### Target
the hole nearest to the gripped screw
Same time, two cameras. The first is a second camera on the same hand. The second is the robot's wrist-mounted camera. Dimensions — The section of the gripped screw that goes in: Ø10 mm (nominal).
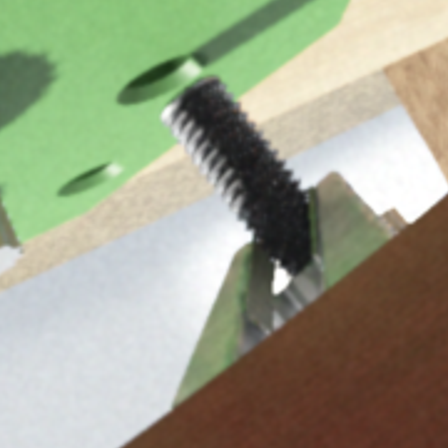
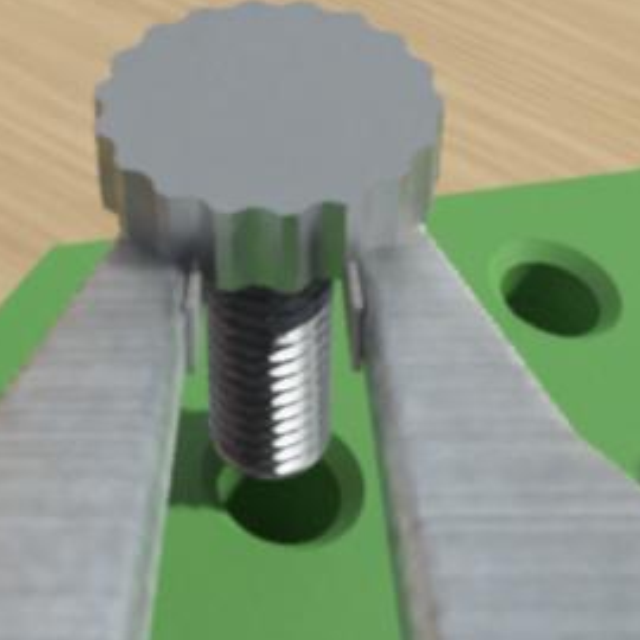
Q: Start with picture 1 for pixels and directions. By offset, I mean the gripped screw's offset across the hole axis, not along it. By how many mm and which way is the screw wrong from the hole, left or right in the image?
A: 2 mm right
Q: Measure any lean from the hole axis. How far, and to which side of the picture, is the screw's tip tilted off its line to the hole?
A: 10° to the left
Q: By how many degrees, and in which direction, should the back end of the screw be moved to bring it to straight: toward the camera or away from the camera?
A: 4°, away from the camera
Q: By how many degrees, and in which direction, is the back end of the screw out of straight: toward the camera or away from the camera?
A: 4°, toward the camera
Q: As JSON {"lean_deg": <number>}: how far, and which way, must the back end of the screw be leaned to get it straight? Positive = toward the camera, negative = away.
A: {"lean_deg": -4}
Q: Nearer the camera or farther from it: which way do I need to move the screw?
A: Nearer the camera.
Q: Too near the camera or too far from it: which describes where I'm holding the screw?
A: Too far from it.
